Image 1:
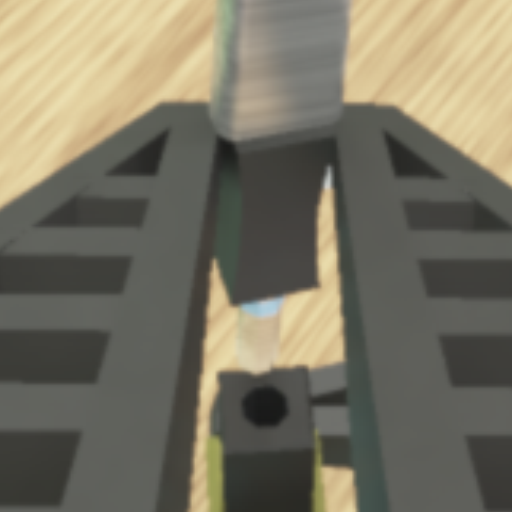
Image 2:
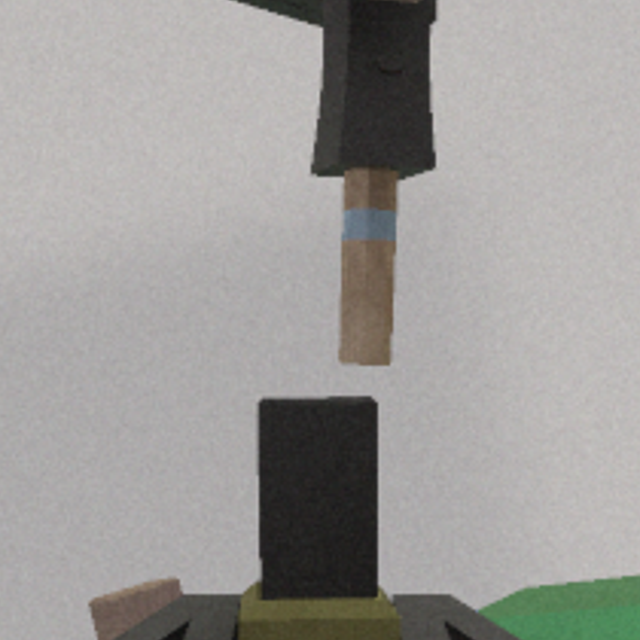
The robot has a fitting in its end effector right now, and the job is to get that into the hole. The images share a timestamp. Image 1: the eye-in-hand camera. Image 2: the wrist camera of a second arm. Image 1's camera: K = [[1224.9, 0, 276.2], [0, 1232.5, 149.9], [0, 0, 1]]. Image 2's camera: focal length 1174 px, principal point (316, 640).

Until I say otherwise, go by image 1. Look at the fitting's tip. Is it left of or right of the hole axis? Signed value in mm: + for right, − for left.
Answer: -0.8
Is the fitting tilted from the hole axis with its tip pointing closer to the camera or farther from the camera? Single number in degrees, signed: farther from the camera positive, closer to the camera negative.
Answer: -2
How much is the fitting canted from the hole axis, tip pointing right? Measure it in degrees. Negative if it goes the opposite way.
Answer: -3
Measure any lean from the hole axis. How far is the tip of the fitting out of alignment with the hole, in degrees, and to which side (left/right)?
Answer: 3 degrees, left
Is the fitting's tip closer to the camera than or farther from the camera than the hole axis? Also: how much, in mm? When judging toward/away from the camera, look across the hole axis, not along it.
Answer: farther, 3.5 mm
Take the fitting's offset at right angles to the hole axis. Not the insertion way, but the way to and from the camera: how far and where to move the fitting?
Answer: 3.5 mm closer to the camera
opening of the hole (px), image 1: (265, 405)
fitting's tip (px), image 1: (256, 356)
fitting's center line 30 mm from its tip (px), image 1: (275, 109)
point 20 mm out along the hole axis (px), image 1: (265, 267)
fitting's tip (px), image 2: (364, 364)
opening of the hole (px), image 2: (314, 397)
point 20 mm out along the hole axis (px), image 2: (312, 93)
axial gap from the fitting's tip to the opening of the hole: 2.2 mm
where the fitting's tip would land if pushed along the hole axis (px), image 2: (364, 396)
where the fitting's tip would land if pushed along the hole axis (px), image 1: (256, 370)
